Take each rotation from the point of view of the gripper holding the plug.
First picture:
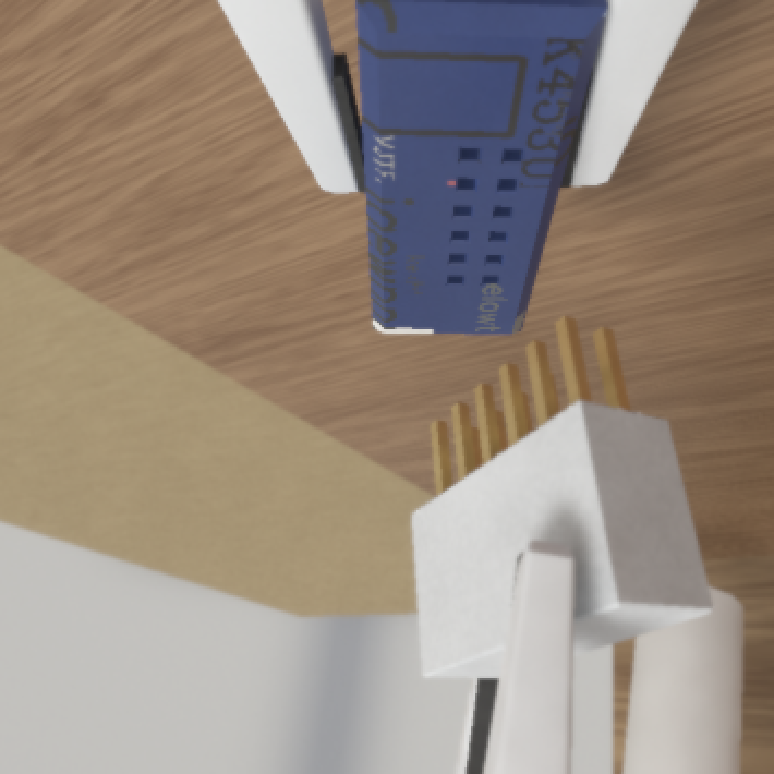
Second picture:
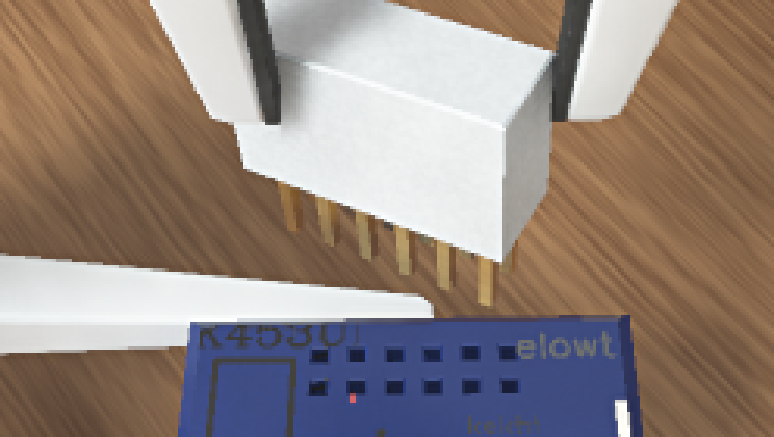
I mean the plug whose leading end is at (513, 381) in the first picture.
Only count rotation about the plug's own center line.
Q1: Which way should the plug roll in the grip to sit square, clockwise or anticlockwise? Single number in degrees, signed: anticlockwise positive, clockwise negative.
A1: 28
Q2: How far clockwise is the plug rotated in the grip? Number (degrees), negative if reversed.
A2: 28
